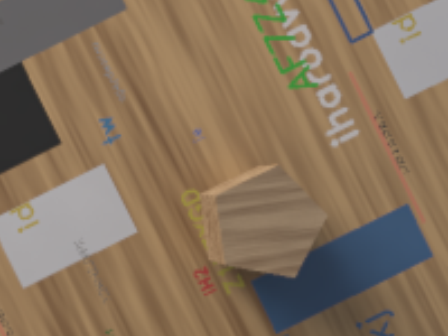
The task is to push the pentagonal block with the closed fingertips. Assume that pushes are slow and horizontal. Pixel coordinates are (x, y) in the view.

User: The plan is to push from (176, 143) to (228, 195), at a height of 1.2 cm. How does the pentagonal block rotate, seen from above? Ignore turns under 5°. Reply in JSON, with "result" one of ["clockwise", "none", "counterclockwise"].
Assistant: {"result": "none"}
